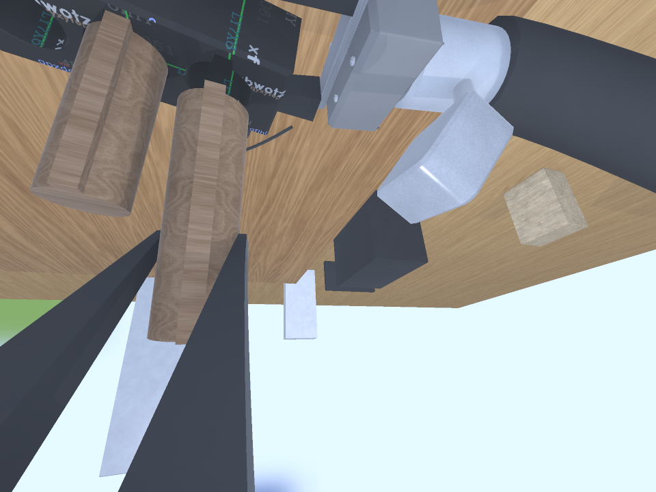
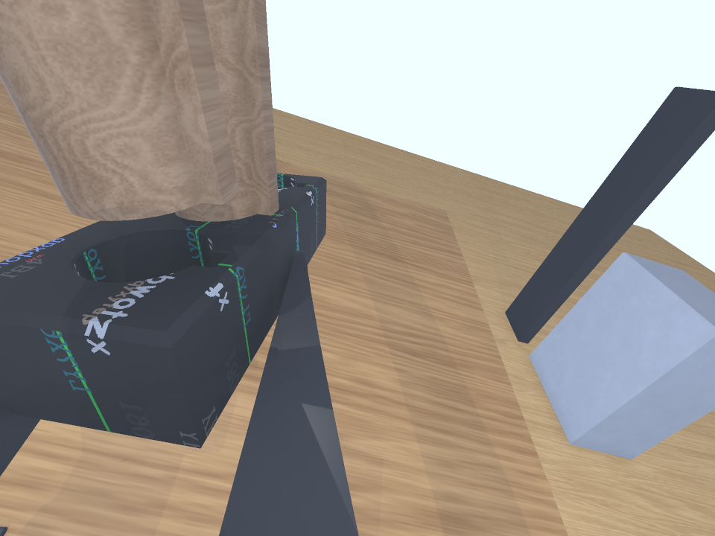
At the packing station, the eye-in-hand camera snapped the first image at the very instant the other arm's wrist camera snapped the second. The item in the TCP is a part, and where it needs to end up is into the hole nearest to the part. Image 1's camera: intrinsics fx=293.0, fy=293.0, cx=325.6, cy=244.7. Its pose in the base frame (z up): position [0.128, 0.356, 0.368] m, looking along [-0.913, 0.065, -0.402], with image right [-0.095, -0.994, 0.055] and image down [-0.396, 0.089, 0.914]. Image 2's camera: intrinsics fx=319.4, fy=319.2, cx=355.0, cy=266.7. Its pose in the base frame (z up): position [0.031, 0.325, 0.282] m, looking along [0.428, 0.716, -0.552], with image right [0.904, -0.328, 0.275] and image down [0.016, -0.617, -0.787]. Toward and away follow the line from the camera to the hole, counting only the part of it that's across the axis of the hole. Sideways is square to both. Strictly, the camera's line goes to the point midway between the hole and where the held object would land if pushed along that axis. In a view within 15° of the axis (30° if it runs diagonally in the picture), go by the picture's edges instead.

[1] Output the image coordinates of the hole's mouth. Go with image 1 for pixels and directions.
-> (219, 88)

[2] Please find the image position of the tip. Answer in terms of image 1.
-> (214, 111)

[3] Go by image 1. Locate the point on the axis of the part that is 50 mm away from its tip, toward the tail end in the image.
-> (205, 199)

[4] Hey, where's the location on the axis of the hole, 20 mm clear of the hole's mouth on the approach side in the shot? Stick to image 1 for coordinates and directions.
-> (212, 118)

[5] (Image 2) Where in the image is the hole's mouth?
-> (148, 250)

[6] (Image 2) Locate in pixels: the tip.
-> (149, 192)

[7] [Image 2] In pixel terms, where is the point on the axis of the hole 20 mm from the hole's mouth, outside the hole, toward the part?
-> (129, 186)

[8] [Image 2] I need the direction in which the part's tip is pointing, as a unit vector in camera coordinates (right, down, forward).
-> [-0.02, 0.83, 0.56]

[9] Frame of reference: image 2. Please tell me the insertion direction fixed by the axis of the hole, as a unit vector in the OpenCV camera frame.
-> [-0.05, 0.87, 0.49]

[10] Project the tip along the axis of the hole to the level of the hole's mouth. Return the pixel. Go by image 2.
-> (165, 252)

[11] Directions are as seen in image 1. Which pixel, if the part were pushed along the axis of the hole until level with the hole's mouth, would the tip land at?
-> (220, 82)

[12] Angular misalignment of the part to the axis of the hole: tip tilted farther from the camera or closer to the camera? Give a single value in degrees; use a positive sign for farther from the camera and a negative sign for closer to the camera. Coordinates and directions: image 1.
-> -1

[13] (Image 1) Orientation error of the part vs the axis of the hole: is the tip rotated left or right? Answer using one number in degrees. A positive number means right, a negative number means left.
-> -5

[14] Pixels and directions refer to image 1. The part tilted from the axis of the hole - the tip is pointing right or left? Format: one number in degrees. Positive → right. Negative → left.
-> -5

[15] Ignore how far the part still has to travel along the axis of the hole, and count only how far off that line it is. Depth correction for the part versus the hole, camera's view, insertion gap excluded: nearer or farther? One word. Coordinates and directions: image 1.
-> farther

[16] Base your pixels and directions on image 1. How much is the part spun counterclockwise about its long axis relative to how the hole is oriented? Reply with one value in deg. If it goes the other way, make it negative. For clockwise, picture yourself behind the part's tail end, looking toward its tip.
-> 1

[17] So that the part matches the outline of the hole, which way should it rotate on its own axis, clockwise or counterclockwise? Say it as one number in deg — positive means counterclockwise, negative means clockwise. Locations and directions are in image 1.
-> -1
